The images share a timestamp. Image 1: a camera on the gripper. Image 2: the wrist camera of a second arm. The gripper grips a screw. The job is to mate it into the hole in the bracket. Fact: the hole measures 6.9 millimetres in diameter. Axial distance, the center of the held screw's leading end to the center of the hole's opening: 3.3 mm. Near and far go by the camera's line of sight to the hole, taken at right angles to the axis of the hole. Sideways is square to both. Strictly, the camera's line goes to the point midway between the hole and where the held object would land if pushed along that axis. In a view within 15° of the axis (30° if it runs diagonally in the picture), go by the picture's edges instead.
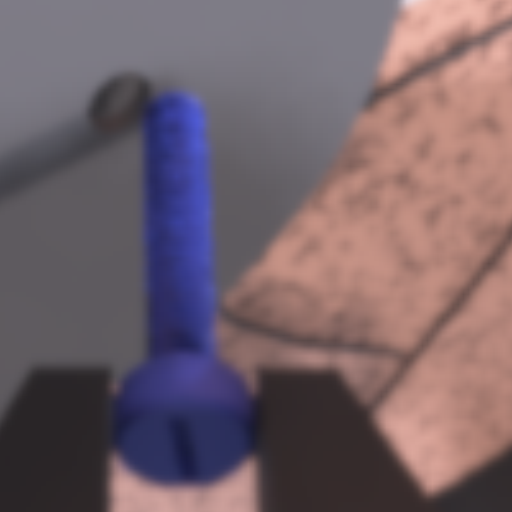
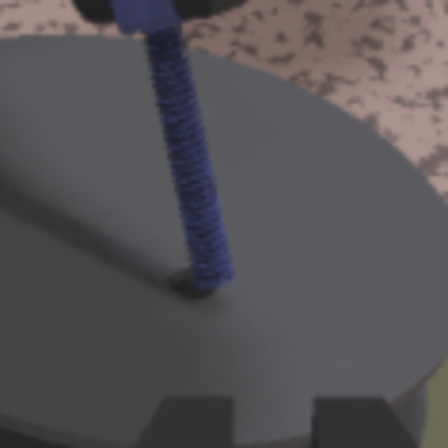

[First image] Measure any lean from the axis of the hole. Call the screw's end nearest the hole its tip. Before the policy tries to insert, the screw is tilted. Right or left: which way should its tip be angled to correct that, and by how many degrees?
Left, 24.1 degrees

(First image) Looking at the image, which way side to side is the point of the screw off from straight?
Right
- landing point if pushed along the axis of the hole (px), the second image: [211, 300]
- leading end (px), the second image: [215, 281]

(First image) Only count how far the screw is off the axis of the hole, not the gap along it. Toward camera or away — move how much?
2.7 mm toward the camera.

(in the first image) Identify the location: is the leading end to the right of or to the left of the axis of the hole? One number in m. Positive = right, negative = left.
0.0032

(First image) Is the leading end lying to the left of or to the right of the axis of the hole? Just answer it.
right
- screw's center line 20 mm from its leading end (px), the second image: [185, 142]
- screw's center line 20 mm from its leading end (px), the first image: [178, 260]
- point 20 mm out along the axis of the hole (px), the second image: [217, 165]
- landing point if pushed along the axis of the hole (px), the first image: [157, 95]
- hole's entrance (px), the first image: [119, 102]
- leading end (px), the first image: [174, 114]

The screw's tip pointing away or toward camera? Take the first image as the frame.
away

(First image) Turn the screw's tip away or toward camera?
toward
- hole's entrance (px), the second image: [192, 283]
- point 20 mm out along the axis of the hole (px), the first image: [227, 229]

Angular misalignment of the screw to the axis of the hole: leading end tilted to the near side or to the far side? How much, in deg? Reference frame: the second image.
17.3 degrees to the near side

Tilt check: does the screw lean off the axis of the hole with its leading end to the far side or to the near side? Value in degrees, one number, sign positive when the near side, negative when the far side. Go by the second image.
17.3

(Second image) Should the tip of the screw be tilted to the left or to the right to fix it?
The tip should be tilted to the left.
